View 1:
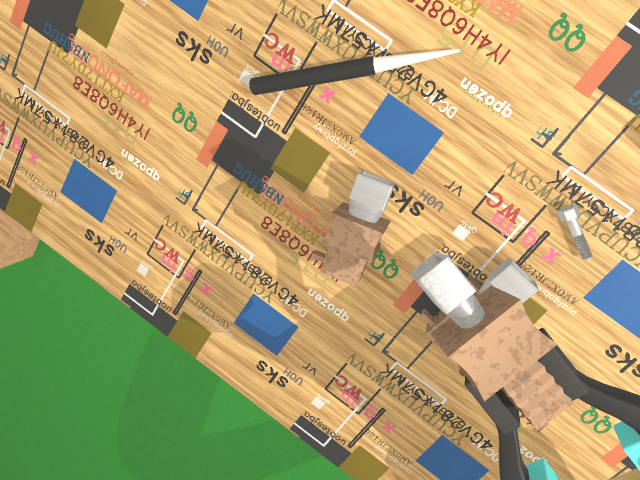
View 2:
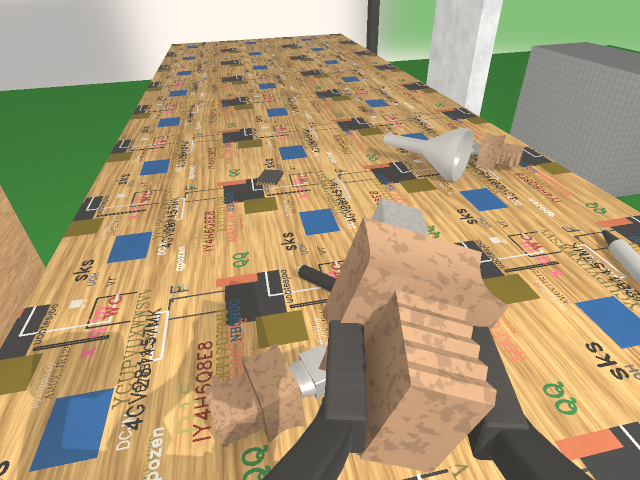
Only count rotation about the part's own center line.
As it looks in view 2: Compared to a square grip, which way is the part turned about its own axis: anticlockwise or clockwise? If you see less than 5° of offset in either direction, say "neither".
Clockwise
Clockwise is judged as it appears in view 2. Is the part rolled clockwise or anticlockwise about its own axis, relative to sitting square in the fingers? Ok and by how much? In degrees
18° clockwise
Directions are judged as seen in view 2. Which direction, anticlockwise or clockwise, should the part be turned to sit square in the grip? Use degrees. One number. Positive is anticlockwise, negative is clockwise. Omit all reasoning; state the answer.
18
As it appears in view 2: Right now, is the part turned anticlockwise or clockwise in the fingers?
Clockwise
